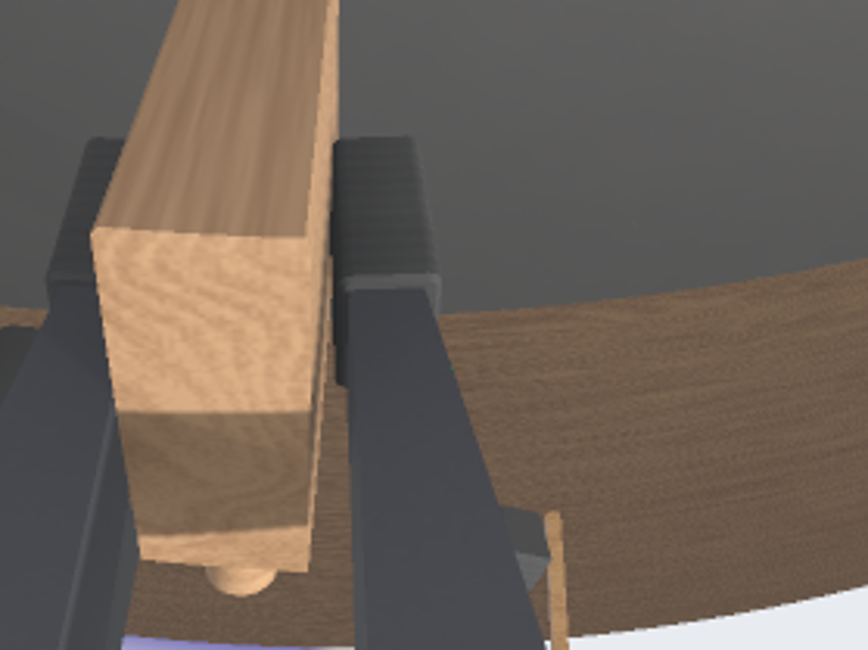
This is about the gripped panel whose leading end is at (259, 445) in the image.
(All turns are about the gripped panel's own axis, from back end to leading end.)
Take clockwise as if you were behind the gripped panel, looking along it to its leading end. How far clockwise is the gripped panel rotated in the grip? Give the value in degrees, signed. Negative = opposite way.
4
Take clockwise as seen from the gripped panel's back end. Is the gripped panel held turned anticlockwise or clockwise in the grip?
clockwise
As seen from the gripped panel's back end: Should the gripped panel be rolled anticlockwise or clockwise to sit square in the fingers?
anticlockwise
